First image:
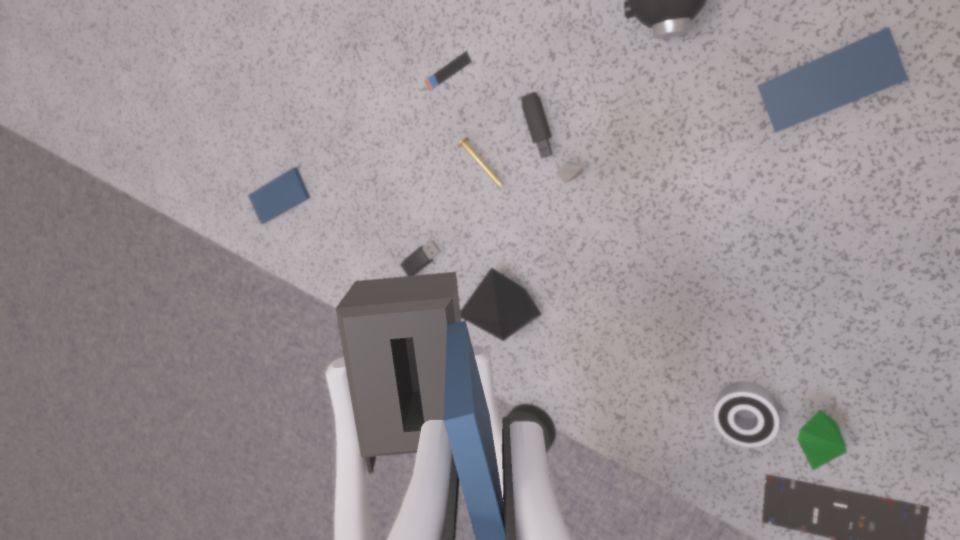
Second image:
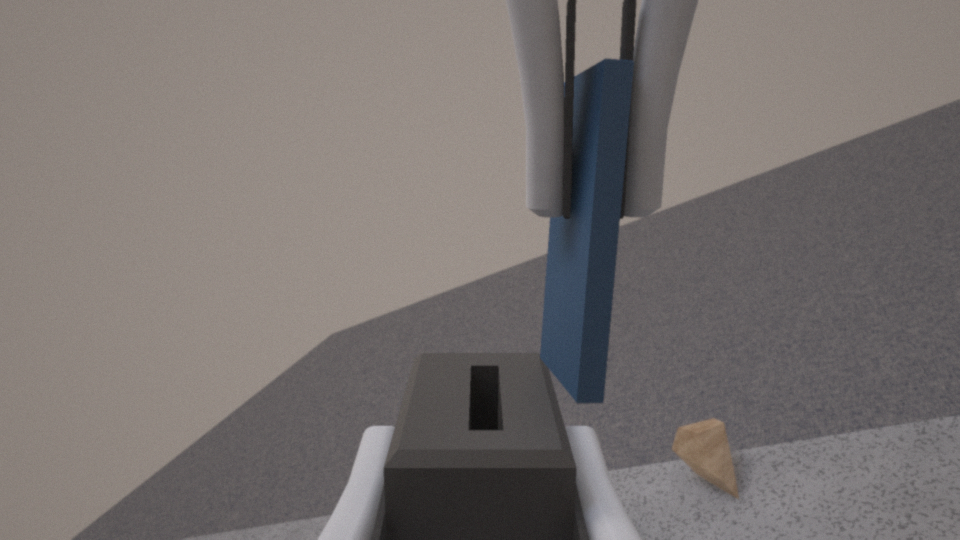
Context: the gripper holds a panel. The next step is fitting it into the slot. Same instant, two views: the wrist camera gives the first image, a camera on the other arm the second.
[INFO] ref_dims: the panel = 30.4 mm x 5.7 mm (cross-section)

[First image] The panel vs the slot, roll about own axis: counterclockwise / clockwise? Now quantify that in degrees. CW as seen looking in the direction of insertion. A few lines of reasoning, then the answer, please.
Across its tip, its midline runs from (459, 372) to (477, 367)
Matched to the slot, that would run from (459, 370) to (478, 368)
So it's rolled about 8° counterclockwise
Answer: 8° counterclockwise
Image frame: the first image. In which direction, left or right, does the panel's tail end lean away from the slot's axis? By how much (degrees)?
2° right
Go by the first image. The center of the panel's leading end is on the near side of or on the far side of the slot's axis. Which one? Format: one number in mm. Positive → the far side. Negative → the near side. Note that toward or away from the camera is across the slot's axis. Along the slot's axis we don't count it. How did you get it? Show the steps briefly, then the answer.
The first image: tip at (468, 369), slot at (408, 385)
The second image: tip at (568, 378), slot at (485, 394)
Let g be the gap along the axis, d the offset away from the first image's camera, and s the offset to the right in the first image
s ≈ 17.4 mm
In the first image it looks -8.7 mm out along the axis: 0.46 g + 0.88 d - 0.09 s = -8.7
In the second image it looks 3.5 mm out along the axis: 0.9 g - 0.43 d - 0.11 s = 3.5
Solving: g = 1.7 mm, d = -9.0 mm
Answer: -9.0
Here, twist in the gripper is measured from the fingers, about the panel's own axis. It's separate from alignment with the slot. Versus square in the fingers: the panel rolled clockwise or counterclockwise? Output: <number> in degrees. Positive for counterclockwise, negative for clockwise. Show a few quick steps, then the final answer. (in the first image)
Across its tip, its midline runs from (459, 372) to (477, 367)
Square in the fingers, that would run from (459, 369) to (478, 369)
So it's rolled about 15° counterclockwise
Answer: 15
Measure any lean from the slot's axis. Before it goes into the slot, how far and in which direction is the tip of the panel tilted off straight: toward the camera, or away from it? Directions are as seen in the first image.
6° away from the camera
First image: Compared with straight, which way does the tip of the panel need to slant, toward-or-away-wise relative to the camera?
Toward the camera
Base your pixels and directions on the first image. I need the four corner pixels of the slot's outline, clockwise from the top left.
(389, 339), (412, 337), (425, 430), (403, 432)
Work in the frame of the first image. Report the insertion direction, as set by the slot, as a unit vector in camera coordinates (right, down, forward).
[0.00, -0.27, 0.96]
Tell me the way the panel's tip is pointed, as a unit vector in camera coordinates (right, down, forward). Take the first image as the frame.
[-0.05, -0.16, 0.99]
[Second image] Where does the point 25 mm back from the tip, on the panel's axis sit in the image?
(576, 271)
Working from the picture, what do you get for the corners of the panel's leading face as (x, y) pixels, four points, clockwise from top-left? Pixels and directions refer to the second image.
(539, 358), (561, 358), (603, 403), (576, 403)
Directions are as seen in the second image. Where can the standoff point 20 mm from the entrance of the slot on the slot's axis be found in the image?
(485, 308)
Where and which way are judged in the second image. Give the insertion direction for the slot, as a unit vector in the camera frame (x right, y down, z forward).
[0.00, 0.97, 0.25]
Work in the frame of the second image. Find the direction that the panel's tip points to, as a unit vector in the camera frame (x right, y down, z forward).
[-0.05, 0.99, 0.15]
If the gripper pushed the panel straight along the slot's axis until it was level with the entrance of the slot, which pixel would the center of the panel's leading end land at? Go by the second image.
(567, 385)
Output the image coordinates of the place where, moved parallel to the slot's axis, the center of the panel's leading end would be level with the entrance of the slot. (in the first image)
(468, 367)
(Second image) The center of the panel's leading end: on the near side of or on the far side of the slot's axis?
far side
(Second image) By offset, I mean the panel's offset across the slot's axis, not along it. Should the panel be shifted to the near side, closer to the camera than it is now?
Yes
